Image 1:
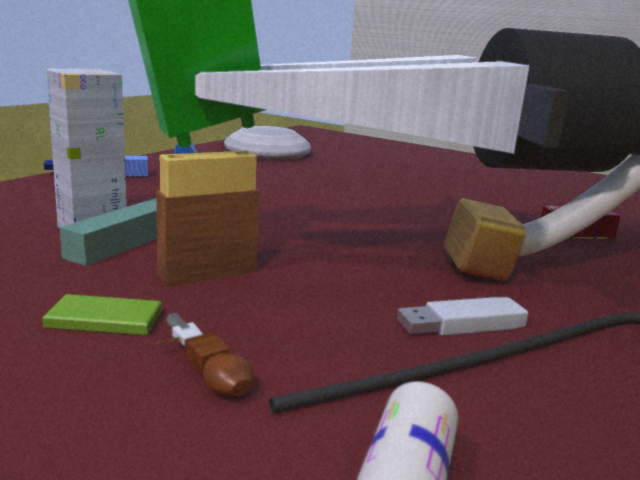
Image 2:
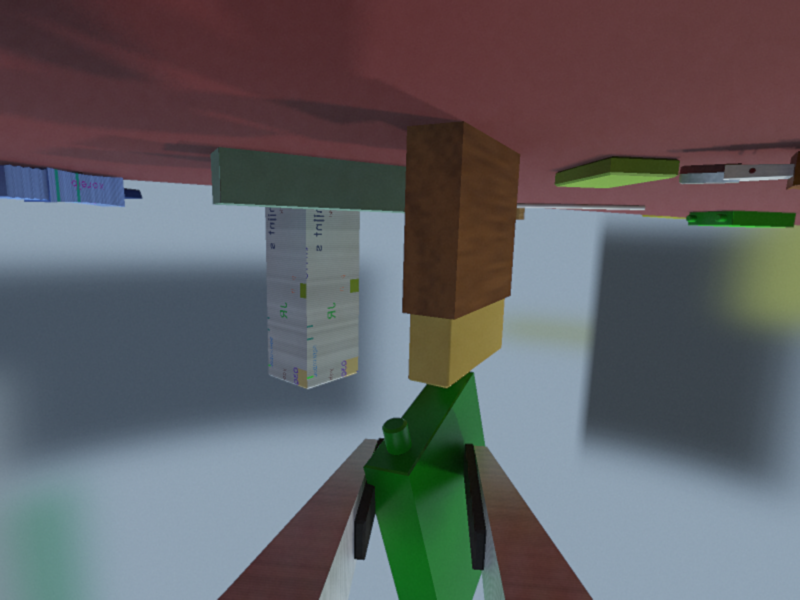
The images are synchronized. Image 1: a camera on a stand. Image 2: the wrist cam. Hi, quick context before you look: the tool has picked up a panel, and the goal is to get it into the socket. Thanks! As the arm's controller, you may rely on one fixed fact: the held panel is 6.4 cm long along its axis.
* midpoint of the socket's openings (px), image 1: (209, 154)
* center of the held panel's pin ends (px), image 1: (217, 135)
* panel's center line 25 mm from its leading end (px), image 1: (206, 75)
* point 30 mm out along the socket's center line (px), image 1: (210, 77)
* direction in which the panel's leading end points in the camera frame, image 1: [0.09, 0.85, 0.52]
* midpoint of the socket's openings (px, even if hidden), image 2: (460, 362)
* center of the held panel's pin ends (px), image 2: (420, 388)
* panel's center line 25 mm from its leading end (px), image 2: (437, 472)
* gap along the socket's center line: 6.1 mm
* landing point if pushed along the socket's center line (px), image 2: (421, 364)
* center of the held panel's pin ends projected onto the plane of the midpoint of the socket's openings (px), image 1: (217, 150)

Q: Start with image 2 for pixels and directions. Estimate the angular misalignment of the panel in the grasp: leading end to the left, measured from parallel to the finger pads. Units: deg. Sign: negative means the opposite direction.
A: 11

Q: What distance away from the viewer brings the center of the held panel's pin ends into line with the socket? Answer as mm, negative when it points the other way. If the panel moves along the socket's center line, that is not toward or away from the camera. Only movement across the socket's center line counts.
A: 3.0

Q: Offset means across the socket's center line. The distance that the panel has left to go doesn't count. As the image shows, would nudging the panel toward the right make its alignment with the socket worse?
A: No

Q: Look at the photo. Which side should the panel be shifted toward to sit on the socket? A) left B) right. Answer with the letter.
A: B

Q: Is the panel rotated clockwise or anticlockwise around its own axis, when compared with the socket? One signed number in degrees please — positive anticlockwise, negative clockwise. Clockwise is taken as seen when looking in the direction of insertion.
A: -1

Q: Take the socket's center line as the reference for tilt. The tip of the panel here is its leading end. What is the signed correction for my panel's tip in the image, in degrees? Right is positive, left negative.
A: 11°

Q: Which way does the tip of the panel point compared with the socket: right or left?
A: Left

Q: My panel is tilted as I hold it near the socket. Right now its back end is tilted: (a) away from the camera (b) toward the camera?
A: a

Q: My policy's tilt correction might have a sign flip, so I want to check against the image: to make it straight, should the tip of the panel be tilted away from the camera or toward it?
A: The tip should be tilted away from the camera.

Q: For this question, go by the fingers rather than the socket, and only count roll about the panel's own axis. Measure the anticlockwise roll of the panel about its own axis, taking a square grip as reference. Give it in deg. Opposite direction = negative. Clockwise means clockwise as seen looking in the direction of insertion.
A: 22

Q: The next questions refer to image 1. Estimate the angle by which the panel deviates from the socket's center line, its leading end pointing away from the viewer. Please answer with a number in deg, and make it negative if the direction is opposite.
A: 11

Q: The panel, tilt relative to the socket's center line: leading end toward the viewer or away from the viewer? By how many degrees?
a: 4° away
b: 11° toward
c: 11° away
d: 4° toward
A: c
